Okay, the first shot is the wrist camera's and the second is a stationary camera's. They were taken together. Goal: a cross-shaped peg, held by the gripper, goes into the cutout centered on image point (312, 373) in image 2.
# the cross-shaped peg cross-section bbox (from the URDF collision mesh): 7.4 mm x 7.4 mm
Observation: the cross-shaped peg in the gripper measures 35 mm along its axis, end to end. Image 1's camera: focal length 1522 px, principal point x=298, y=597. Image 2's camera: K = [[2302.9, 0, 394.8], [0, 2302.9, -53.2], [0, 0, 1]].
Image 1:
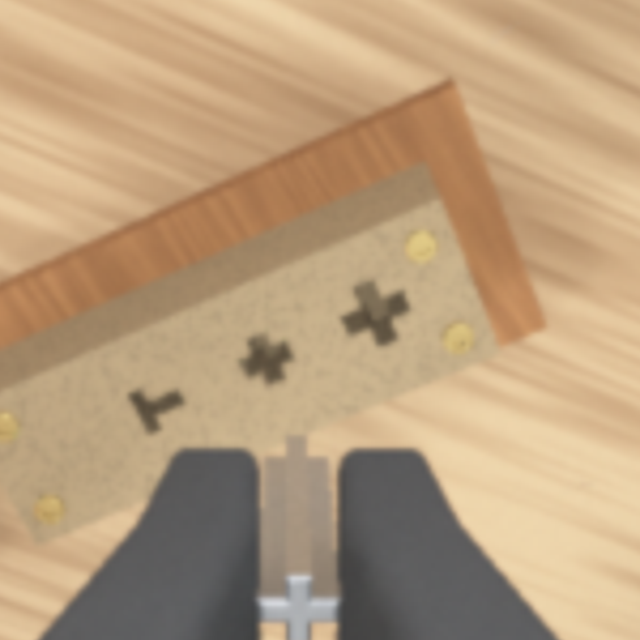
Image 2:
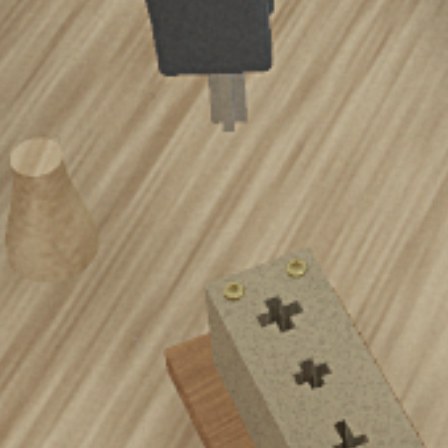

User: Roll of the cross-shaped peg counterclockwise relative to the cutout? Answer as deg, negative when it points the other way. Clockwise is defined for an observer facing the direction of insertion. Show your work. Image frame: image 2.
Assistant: Across its tip, its midline runs from x=211, y=120 to x=247, y=119
Matched to the cutout, that would run from x=213, y=125 to x=246, y=114
So it's rolled about 24° clockwise
Final answer: -24
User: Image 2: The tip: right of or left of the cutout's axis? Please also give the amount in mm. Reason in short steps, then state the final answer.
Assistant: Tip at x=229, y=120, cutout at x=312, y=373
Gap along the axis ≈ 79.4 mm
Pushed straight in, it lands at x=252, y=359
Its miss has a component of 58.0 px left
Scale that way ≈ 4.34 px/mm
Offset = 58.0 / 4.34 = 13.4 mm
Final answer: 13.4 mm left
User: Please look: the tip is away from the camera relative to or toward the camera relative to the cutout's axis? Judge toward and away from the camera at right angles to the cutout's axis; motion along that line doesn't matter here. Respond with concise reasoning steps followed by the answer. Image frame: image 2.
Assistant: Image 2: tip at x=229, y=120, cutout at x=312, y=373
Image 1: tip at x=295, y=464, cutout at x=266, y=360
Let g be the gap along the axis, d the offset away from image 2's camera, and s the offset to the right in image 2
s ≈ -13.4 mm
In image 2 it looks 53.1 mm out along the axis: 0.61 g + 0.79 d + 0.02 s = 53.1
In image 1 it looks 3.8 mm across the axis (right is positive): 0.99 d + 0.13 s = 3.8
Solving: g = 80.2 mm, d = 5.6 mm
Final answer: Away
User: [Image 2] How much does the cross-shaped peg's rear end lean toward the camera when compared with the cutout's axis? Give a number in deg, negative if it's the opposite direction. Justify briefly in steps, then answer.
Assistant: If it were straight, the cross-shaped peg would be seen about 44° from end-on
It's seen about 44° from end-on
Its rear end leans 44 - 44 = 0°
Final answer: 0
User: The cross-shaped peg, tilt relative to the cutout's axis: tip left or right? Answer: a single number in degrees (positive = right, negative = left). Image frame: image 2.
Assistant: -1
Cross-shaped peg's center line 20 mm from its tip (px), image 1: x=297, y=543
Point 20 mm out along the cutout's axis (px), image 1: x=264, y=402
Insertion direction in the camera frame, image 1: [-0.01, -0.45, 0.89]
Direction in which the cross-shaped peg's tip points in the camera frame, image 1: [-0.01, -0.47, 0.88]
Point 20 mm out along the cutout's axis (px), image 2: x=308, y=317
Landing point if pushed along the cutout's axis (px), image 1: x=294, y=276
